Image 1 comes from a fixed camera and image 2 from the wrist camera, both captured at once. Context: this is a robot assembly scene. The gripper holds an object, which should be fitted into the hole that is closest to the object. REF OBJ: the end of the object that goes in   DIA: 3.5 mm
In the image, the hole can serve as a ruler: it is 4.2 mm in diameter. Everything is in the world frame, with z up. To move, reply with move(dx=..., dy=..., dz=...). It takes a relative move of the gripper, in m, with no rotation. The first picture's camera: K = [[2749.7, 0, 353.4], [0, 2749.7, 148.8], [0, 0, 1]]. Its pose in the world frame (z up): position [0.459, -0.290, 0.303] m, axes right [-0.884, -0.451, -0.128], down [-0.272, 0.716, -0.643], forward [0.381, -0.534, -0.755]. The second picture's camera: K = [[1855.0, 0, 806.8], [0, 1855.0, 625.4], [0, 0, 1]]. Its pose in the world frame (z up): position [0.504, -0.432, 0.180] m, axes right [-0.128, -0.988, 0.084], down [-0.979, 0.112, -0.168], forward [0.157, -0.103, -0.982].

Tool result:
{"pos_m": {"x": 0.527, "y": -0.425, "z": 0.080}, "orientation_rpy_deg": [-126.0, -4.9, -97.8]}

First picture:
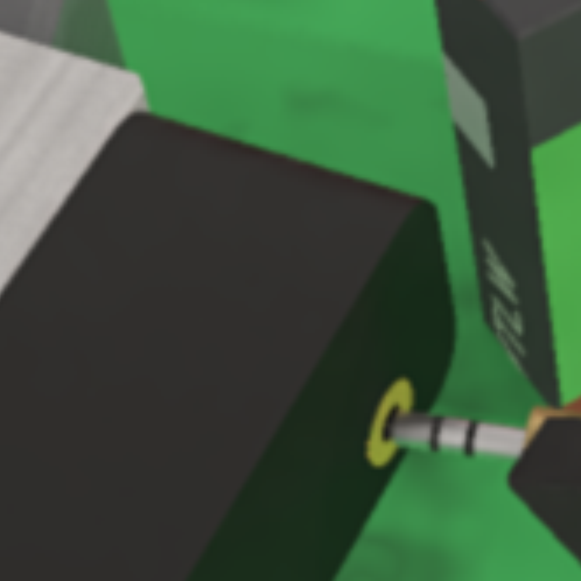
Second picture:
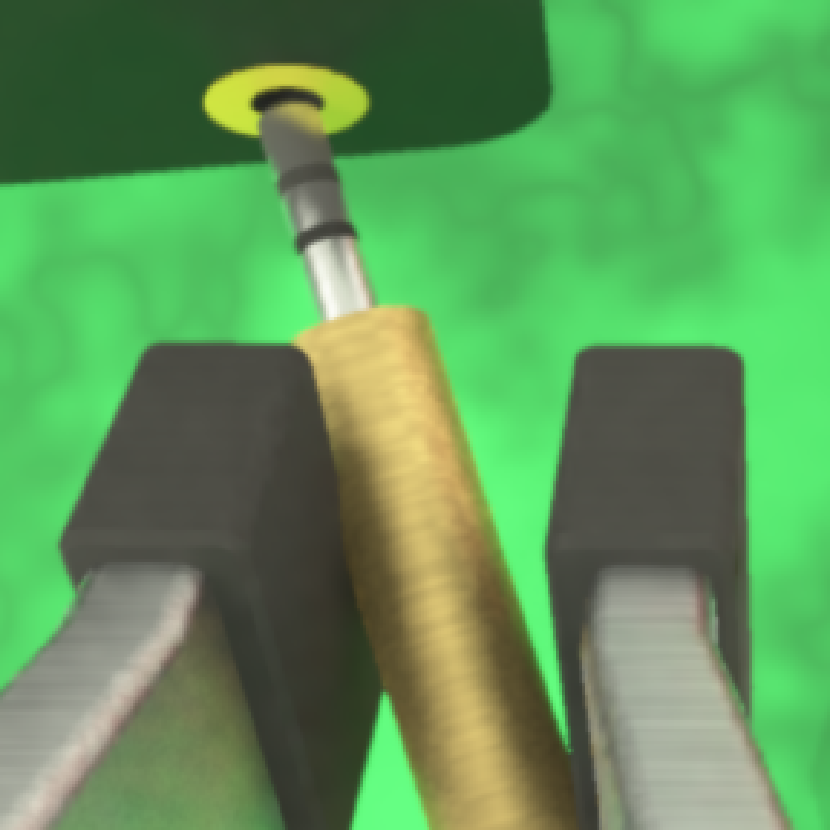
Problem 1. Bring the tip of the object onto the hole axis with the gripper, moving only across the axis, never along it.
move(dx=0.000, dy=0.000, dz=0.000)
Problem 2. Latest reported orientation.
[-126.0, -4.9, -97.8]
